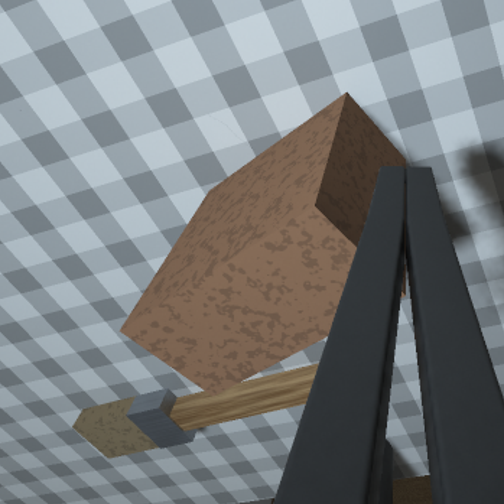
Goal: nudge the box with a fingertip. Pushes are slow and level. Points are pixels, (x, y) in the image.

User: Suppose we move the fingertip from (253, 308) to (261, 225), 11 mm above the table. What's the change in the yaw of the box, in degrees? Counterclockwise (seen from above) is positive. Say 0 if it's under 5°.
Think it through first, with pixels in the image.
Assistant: In the image, it goes mostly up.
The center of mass is at (285, 231). Projected to the push's height, it's at (300, 188).
The push's line passes left of the center of mass.
Pushing up, left of the center of mass, turns it clockwise.
Answer: -14
